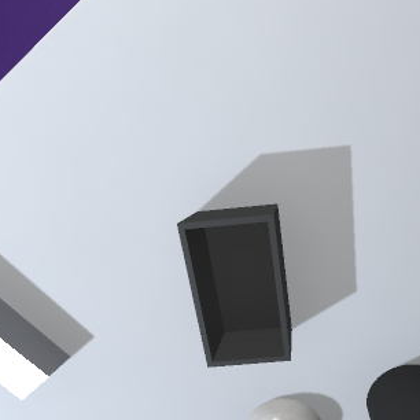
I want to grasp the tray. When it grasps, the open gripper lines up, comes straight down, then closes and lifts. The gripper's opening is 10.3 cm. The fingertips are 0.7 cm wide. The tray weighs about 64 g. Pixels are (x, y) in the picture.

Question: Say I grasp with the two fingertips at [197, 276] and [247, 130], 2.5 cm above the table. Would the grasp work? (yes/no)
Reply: no
